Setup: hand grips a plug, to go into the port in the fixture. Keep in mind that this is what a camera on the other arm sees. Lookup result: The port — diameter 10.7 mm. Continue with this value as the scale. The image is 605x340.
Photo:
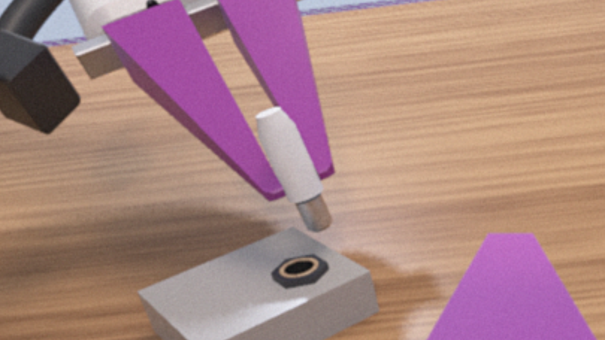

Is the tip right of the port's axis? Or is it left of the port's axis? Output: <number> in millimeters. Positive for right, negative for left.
11.5
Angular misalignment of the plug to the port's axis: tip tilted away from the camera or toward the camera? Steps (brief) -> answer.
If it were straight, the plug would be seen about 66° from end-on
It's seen about 71° from end-on
Its rear end leans 71 - 66 = 5° away from the camera, so its tip points toward the camera
=> Toward
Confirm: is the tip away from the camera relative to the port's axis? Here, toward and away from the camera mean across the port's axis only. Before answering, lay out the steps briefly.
Tip at (321, 227), port at (299, 267)
Gap along the axis ≈ 3.7 mm
Pushed straight in, it lands at (323, 236)
Its miss has a component of 24.2 px away from the camera
Scale that way ≈ 1.2 px/mm
Offset = 24.2 / 1.2 = 20.2 mm
=> Yes
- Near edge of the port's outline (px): (300, 274)
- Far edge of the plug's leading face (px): (320, 224)
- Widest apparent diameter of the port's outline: 31 px
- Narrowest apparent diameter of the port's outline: 14 px
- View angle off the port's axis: 64°
